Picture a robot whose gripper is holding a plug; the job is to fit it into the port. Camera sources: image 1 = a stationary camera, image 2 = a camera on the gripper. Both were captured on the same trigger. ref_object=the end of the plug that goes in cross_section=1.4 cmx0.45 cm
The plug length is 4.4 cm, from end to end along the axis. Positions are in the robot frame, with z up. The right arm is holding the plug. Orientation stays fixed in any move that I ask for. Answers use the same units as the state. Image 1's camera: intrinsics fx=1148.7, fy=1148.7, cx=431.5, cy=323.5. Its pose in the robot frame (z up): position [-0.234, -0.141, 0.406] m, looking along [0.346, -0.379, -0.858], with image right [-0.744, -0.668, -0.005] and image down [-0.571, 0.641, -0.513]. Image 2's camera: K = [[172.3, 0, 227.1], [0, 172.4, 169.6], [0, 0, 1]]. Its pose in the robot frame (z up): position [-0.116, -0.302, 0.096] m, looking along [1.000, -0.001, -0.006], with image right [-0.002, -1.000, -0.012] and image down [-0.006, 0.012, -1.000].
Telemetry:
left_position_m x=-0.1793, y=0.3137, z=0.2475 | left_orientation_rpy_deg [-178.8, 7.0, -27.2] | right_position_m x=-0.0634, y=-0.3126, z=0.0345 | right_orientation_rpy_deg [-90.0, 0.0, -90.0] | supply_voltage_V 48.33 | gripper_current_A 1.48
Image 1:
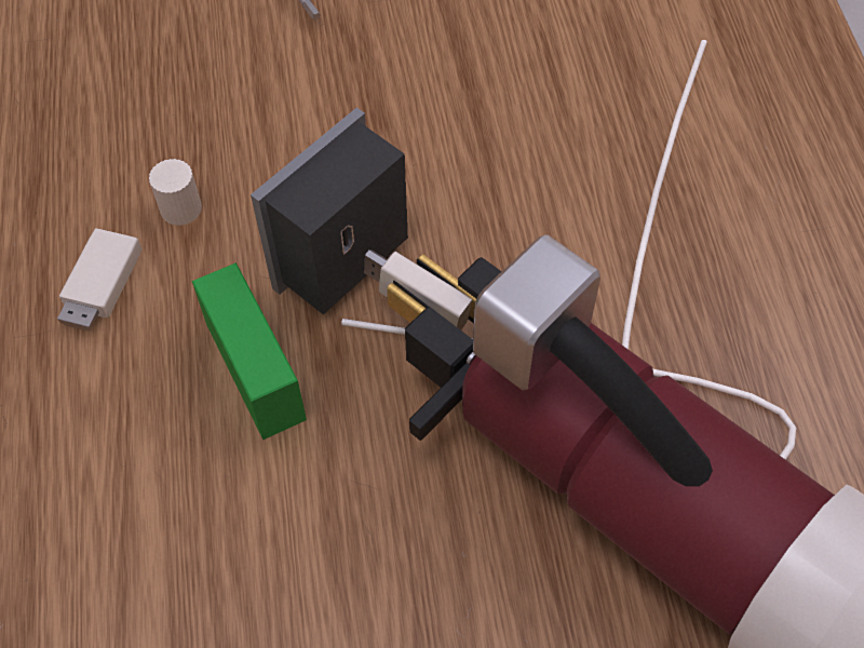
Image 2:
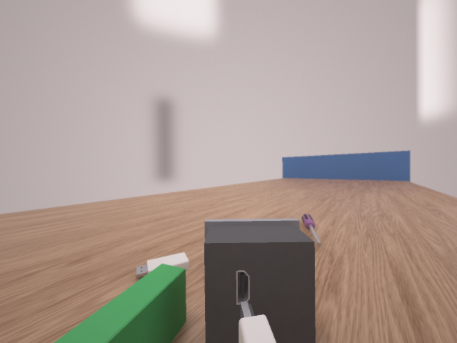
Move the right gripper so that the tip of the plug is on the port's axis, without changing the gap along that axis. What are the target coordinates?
x=-0.0634, y=-0.3126, z=0.0392
